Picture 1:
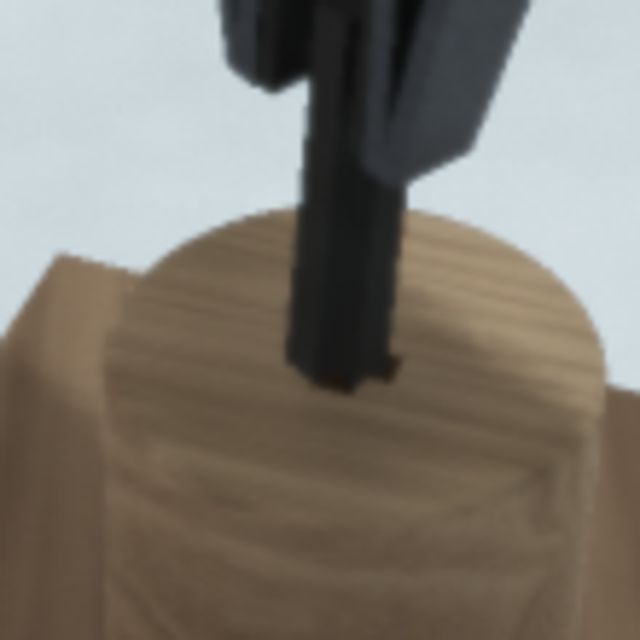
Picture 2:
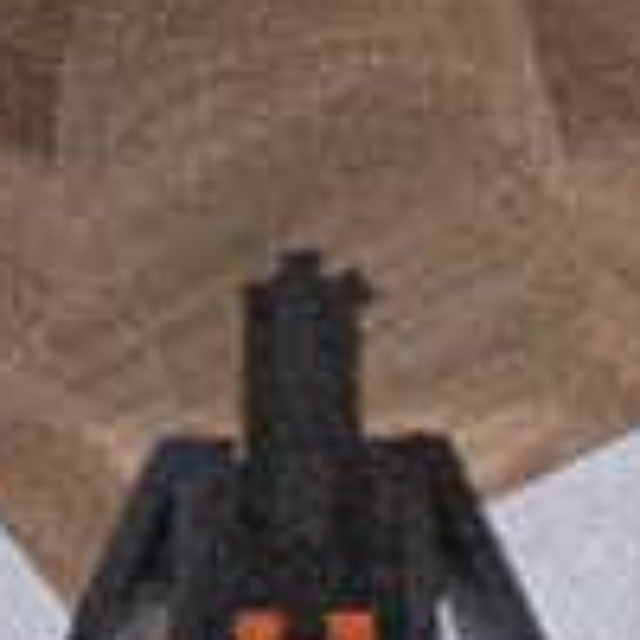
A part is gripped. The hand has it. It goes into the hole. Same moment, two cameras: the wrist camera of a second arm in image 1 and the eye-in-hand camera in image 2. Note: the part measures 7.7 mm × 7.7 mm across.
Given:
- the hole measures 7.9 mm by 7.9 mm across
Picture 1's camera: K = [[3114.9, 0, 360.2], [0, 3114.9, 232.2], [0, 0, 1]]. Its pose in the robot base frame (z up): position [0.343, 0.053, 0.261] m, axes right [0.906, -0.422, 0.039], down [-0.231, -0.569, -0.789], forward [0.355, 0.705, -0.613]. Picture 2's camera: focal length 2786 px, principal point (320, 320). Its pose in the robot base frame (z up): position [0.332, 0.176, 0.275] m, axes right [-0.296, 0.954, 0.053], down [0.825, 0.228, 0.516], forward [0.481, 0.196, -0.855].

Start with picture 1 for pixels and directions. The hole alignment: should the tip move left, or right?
Right

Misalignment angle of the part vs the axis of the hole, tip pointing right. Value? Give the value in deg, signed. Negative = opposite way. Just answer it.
-2

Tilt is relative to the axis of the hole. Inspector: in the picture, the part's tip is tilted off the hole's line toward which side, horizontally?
Left

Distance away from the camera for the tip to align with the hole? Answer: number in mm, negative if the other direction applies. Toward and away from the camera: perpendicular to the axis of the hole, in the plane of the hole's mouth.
3

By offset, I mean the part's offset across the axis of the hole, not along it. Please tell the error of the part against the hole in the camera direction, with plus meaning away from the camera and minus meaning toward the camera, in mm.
-3 mm

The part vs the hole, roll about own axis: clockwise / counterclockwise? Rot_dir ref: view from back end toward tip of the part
Clockwise
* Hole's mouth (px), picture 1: (347, 358)
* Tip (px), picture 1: (336, 351)
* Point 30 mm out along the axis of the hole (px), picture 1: (363, 27)
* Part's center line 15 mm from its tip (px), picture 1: (352, 192)
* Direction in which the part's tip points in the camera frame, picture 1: [-0.08, 0.78, 0.62]
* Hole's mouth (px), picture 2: (318, 307)
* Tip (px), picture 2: (300, 299)
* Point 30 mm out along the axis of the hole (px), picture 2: (344, 564)
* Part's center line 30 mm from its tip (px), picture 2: (303, 570)
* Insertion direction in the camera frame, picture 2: [-0.05, -0.52, 0.85]
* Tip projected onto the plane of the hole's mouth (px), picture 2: (298, 277)
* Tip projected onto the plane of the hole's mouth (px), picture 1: (335, 381)
